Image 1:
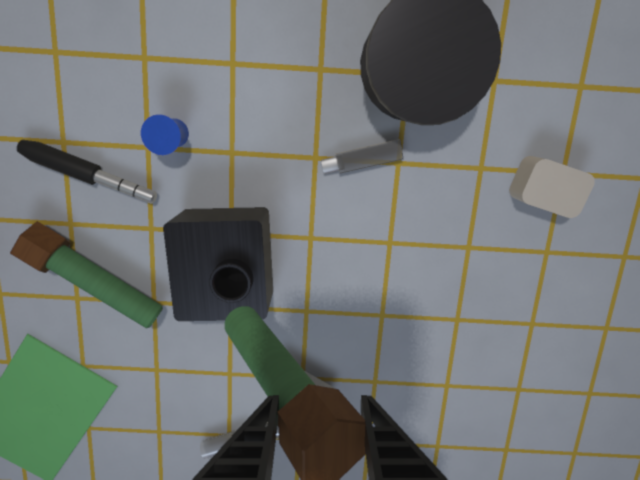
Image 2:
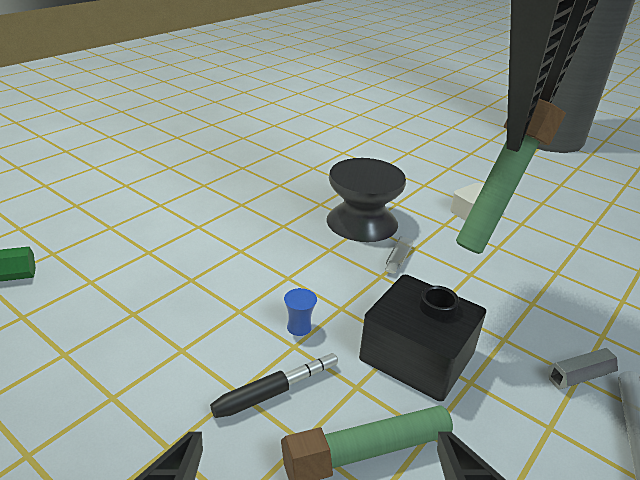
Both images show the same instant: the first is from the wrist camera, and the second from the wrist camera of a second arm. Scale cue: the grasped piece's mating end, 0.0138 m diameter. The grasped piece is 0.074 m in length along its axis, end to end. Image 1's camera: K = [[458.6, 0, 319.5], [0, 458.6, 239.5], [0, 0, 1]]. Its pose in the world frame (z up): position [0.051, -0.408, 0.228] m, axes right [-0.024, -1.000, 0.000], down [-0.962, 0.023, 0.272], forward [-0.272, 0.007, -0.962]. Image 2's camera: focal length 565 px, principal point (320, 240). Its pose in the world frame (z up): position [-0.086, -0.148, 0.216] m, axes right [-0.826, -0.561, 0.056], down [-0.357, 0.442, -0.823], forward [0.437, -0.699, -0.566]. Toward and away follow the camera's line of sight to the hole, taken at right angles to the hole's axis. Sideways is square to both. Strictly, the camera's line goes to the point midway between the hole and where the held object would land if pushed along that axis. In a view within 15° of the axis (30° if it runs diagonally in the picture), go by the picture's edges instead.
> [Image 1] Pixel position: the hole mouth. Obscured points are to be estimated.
(230, 283)
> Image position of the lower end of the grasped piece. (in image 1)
(240, 320)
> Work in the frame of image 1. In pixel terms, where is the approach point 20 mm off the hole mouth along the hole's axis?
(220, 301)
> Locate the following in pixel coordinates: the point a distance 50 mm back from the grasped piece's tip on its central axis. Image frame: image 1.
(296, 398)
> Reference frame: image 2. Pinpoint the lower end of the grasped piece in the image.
(467, 248)
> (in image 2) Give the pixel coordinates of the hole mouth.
(440, 296)
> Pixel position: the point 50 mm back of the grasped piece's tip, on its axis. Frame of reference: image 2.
(517, 152)
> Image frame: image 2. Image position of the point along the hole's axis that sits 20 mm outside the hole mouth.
(447, 264)
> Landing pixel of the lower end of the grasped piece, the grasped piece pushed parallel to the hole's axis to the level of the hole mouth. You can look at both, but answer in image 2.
(457, 292)
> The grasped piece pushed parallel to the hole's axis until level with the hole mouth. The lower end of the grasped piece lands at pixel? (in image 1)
(250, 294)
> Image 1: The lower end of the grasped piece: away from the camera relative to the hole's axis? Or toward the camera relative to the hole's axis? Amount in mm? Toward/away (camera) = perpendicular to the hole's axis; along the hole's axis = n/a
Away, 0.8 mm
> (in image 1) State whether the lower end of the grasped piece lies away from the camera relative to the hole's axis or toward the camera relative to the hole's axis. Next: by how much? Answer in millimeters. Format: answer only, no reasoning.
Away, 0.8 mm
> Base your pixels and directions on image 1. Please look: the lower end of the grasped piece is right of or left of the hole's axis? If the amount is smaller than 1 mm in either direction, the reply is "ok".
Right
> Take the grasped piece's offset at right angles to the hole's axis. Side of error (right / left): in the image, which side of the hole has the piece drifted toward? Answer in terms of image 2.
Right
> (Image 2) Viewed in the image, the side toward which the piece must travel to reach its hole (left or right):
Left
